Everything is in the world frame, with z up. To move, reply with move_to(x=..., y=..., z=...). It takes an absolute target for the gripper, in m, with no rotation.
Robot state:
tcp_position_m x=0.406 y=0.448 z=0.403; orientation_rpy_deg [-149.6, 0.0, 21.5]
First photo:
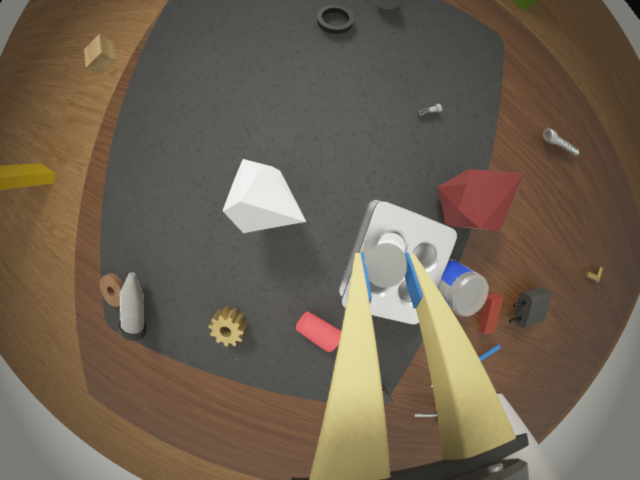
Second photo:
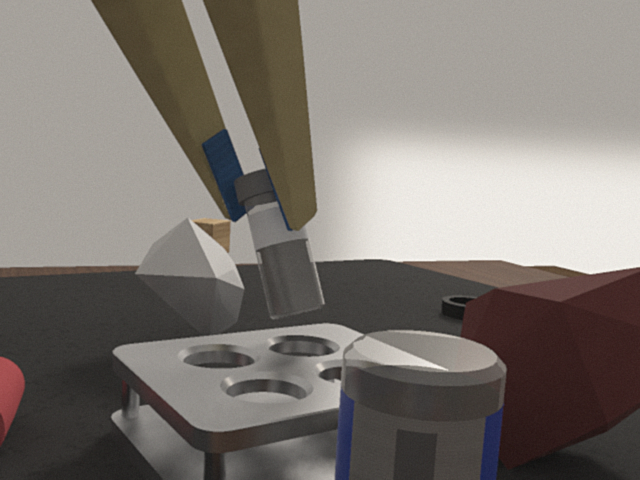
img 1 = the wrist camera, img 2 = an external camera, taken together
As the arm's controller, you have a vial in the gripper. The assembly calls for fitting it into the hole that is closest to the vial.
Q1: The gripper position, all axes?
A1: x=0.406 y=0.448 z=0.403

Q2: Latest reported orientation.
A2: [-149.6, 0.0, 21.5]

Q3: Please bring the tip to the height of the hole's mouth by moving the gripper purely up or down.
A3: move_to(x=0.406, y=0.448, z=0.394)
